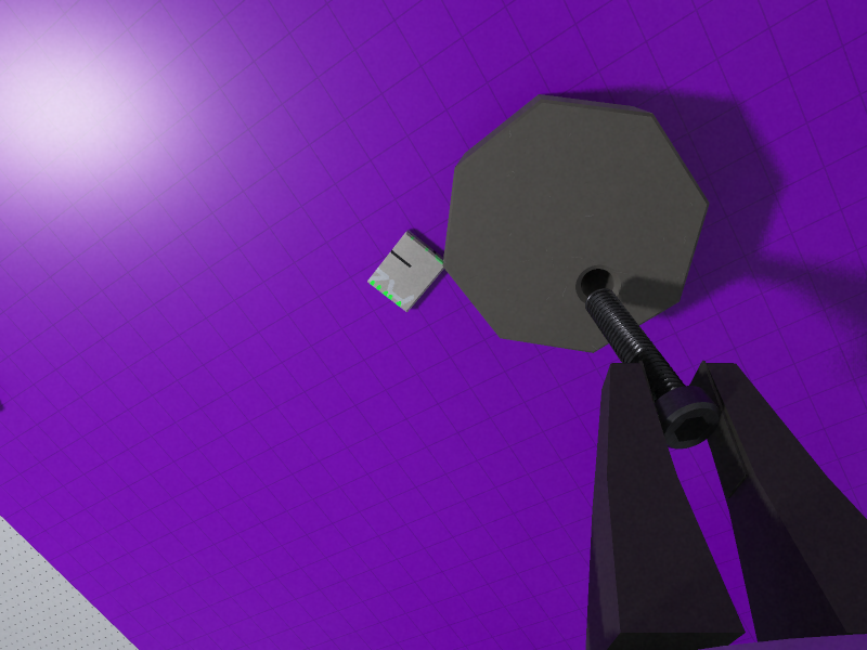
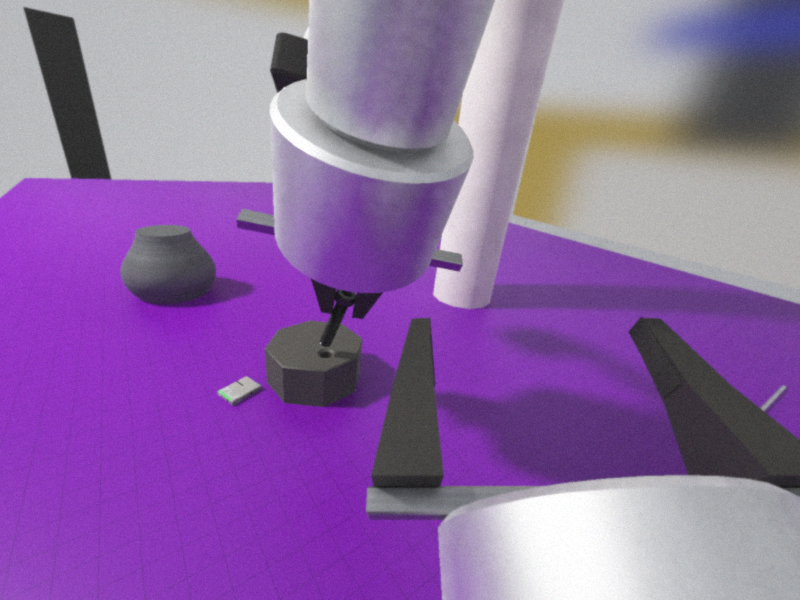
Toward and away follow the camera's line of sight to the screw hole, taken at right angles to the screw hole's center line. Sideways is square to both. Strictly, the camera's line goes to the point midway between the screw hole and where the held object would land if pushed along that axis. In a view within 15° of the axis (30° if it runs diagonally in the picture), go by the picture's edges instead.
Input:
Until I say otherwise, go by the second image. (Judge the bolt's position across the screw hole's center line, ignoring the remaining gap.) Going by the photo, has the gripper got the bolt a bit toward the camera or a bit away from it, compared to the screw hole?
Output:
A bit toward the camera, 0.8 mm.
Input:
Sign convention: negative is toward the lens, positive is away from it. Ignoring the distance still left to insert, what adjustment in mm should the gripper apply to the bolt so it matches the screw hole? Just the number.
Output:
0.8
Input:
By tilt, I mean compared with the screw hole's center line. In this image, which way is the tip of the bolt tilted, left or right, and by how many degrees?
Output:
Left, 16 degrees
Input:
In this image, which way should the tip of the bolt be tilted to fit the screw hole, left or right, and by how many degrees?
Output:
Right, 16 degrees
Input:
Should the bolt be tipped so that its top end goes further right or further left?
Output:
left
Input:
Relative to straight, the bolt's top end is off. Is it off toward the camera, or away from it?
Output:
toward
